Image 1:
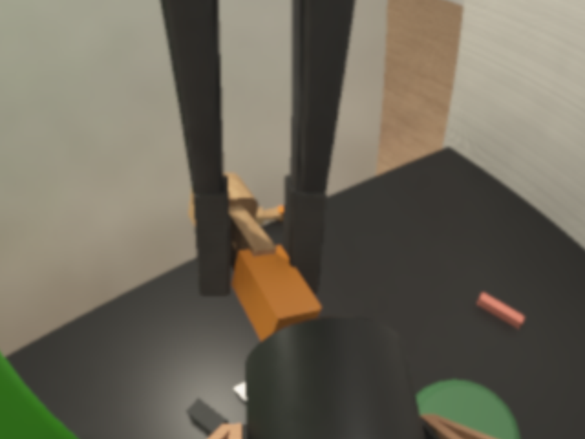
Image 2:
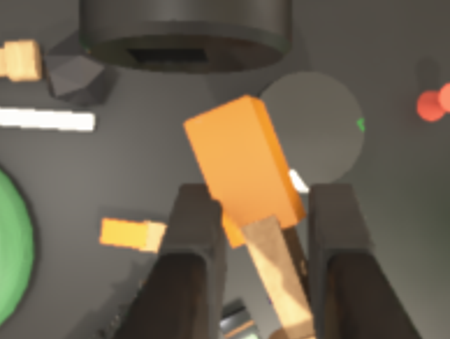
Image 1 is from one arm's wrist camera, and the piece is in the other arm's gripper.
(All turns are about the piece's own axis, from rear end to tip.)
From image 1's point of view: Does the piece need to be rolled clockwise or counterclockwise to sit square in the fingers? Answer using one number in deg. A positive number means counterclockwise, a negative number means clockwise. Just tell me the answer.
11

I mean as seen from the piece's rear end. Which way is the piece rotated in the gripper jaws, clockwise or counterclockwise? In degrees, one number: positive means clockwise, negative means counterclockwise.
-11

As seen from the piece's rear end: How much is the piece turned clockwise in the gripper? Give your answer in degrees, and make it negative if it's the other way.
-11

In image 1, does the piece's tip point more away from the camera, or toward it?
Toward

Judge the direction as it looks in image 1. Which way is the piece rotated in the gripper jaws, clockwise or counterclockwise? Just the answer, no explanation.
Clockwise
